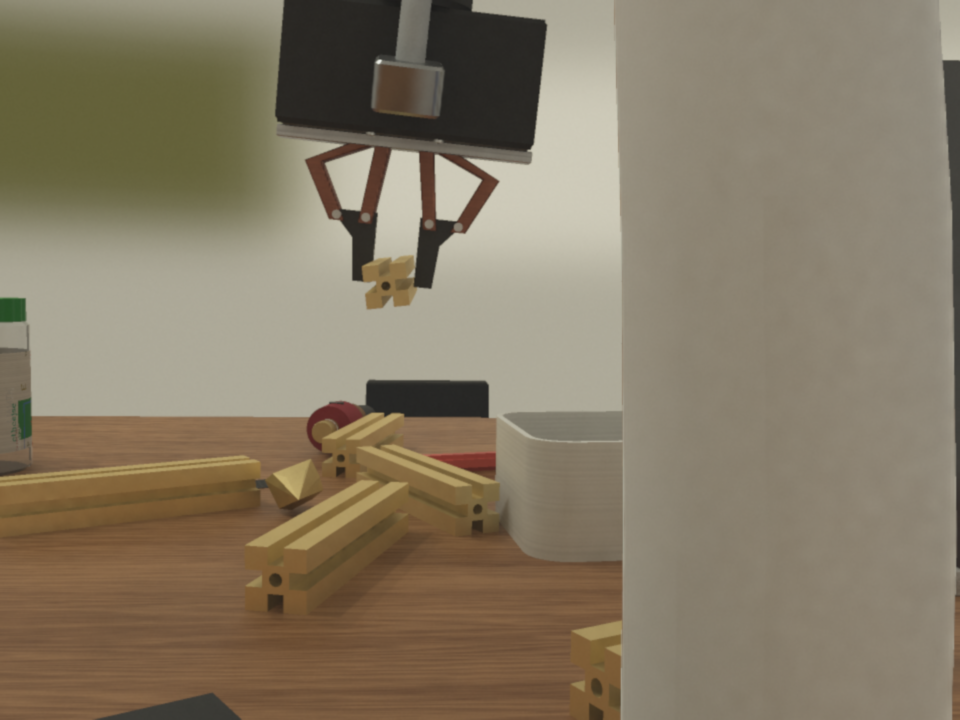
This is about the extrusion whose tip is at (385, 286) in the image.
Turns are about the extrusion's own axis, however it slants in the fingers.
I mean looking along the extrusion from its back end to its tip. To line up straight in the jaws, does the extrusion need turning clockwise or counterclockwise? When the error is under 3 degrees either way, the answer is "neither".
counterclockwise

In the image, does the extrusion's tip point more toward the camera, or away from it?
toward
